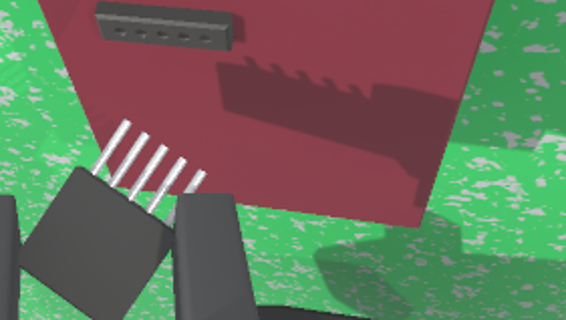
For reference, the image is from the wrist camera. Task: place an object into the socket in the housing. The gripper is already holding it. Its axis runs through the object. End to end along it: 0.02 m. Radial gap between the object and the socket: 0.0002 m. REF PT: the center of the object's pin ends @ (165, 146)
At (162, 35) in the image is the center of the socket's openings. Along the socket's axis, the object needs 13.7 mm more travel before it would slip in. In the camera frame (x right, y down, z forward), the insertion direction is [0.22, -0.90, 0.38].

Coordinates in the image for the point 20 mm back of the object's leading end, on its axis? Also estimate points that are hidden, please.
(65, 292)
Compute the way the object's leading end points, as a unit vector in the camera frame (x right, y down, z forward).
[0.56, -0.83, -0.03]
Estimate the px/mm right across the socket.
8.5
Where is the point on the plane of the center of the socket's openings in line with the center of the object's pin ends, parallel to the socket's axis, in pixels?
(186, 41)
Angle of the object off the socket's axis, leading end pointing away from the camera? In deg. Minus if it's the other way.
-23
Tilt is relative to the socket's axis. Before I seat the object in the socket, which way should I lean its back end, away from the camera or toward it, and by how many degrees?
Toward the camera, by 23 degrees.
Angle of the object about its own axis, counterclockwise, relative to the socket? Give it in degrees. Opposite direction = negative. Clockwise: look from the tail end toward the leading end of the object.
-9
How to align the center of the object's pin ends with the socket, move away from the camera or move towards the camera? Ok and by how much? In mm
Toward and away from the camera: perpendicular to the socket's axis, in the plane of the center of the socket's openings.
towards, 0.4 mm
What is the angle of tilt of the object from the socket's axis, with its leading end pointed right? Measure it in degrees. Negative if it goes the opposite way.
+22
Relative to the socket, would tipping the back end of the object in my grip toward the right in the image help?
Yes
